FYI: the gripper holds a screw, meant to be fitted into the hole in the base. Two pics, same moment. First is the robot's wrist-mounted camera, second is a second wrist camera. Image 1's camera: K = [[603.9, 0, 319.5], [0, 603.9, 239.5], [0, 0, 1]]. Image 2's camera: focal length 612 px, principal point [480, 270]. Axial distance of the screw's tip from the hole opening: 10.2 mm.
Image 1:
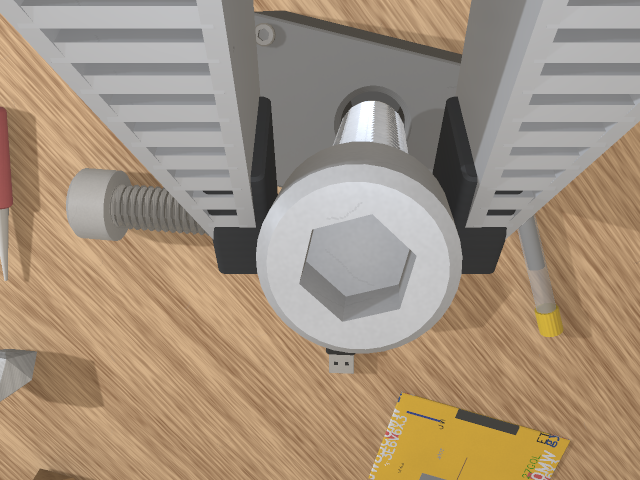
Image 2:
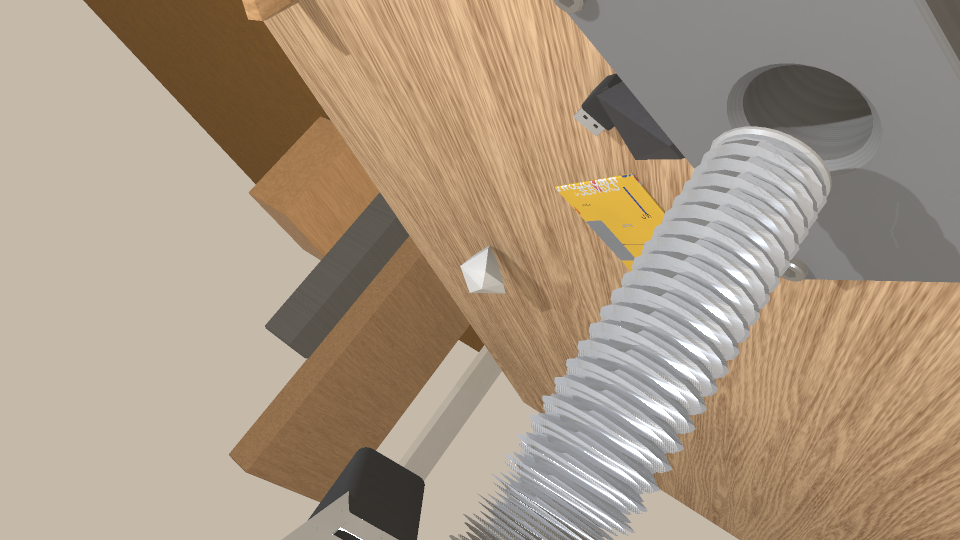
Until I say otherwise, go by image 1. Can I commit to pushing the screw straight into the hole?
Yes. It's lined up and straight, so slide it straight in.
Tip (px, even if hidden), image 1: [371, 132]
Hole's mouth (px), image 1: [372, 125]
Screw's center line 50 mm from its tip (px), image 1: [366, 175]
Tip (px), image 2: [769, 168]
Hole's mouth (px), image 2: [798, 123]
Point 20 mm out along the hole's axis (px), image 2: [742, 212]
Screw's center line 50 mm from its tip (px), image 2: [609, 424]
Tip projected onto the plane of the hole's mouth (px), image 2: [797, 124]
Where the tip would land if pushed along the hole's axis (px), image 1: [372, 125]
